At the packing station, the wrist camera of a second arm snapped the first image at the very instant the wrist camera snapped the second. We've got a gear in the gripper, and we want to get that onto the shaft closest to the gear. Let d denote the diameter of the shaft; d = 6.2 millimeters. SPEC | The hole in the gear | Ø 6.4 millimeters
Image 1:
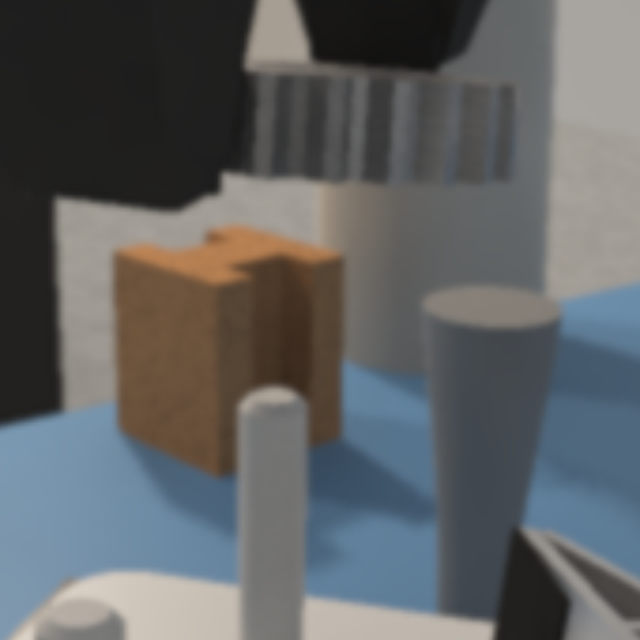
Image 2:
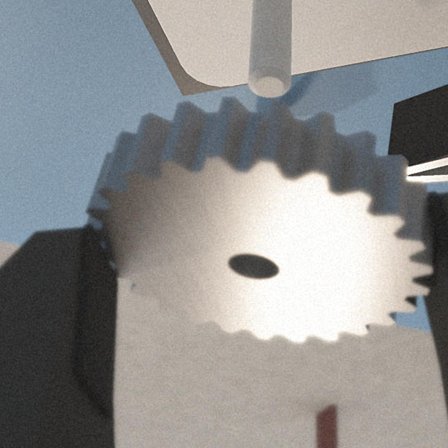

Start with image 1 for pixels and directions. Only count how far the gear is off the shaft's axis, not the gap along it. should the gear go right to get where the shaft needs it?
no
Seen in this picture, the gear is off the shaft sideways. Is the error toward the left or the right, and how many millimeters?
Toward the right, 1 mm
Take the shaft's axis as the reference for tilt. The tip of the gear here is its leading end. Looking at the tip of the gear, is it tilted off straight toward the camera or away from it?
Toward
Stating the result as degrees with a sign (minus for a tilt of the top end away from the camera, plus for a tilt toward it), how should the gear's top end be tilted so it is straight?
+6°
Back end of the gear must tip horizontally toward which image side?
Left
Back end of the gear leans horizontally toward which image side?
Right
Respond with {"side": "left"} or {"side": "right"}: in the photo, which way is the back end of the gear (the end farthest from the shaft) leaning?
{"side": "right"}
